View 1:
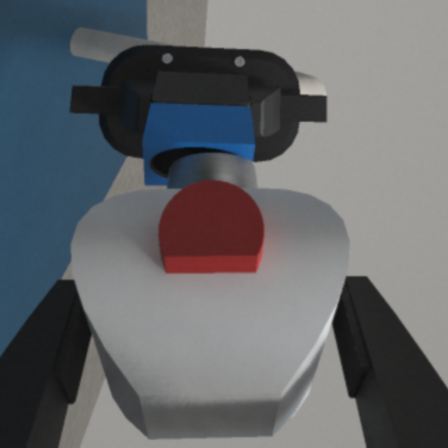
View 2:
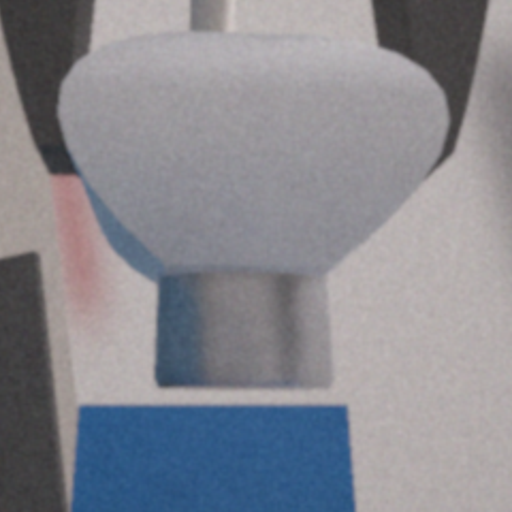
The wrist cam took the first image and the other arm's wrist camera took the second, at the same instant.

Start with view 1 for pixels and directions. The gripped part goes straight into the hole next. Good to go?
No. Twist the gripped part 3° clockwise, as seen from its tail end. Shift the gripped part 4.1 mm left and 2.1 mm farther from the camera. Then push it straight in.
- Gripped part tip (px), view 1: (212, 166)
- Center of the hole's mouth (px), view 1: (198, 165)
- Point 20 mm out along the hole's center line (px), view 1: (194, 236)
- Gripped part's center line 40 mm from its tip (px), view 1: (211, 352)
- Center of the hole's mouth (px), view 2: (213, 405)
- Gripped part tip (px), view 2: (244, 388)
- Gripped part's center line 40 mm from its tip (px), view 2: (239, 108)
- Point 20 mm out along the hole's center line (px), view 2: (213, 246)
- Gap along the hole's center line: 2.0 mm
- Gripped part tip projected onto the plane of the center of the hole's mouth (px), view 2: (245, 405)
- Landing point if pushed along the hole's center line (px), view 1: (212, 160)

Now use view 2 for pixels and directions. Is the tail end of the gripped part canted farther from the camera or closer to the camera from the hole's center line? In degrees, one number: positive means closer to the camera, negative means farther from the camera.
0
